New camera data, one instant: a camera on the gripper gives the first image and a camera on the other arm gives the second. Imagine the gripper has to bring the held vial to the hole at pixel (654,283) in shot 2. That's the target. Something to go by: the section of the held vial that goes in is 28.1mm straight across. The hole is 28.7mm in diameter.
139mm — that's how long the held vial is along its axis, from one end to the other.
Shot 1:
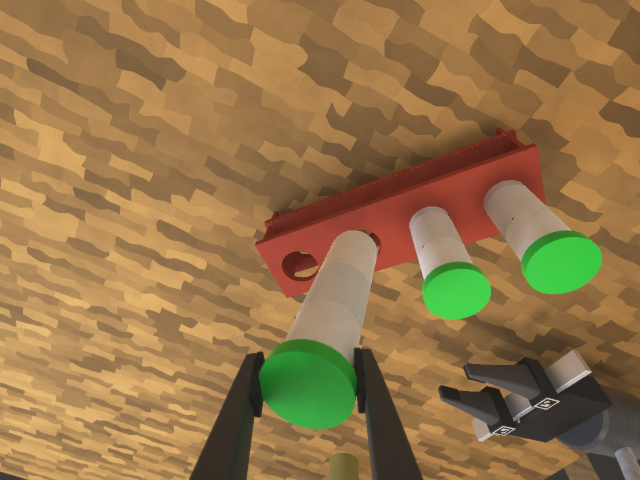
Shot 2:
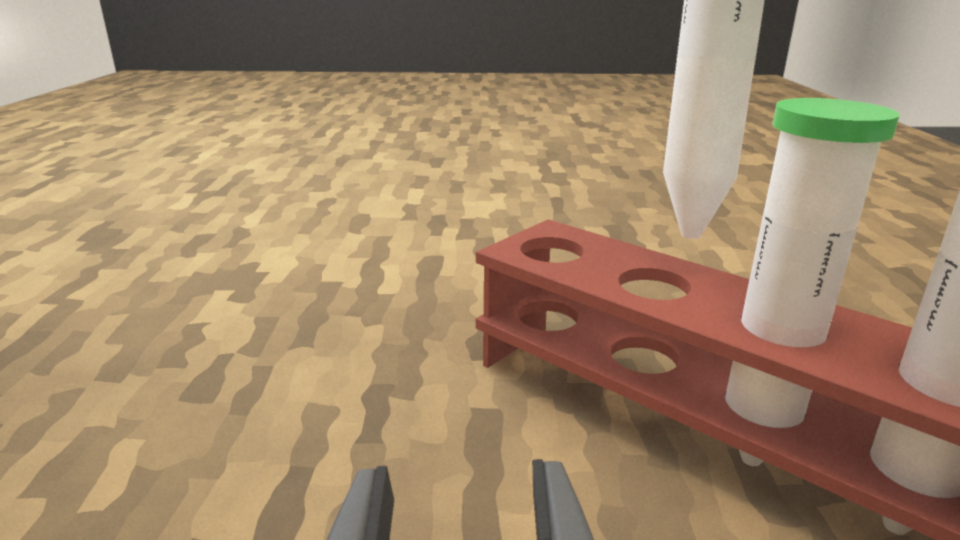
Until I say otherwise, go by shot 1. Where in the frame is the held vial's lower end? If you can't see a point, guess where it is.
(359, 236)
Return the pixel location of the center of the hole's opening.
(361, 246)
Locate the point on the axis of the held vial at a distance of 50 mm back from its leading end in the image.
(347, 270)
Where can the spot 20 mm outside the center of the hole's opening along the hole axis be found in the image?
(362, 262)
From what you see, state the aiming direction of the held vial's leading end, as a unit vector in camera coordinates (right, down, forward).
[0.23, -0.39, 0.89]
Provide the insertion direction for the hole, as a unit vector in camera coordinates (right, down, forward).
[0.08, -0.51, 0.86]
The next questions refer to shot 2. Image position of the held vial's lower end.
(690, 236)
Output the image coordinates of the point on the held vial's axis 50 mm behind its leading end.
(708, 111)
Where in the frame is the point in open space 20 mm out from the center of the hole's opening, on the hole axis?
(660, 237)
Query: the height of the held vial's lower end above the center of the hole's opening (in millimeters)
16.0 mm
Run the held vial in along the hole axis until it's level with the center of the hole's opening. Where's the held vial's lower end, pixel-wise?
(685, 272)
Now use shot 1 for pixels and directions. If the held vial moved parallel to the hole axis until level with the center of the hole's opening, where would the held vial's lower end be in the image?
(359, 224)
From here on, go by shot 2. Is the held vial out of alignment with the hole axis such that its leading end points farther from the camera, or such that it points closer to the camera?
Closer
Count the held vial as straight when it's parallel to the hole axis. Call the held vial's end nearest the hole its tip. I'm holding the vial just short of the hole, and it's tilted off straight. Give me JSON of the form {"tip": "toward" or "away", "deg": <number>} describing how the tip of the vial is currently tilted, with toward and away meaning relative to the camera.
{"tip": "toward", "deg": 12}
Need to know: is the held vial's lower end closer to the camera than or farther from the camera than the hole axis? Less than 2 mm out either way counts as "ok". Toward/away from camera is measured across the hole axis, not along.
Farther
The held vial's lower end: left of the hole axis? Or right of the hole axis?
Right
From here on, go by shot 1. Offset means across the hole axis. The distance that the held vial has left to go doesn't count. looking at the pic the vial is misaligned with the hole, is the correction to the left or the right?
to the right
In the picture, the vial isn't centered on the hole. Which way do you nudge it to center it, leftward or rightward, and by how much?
Rightward, 1.1 mm
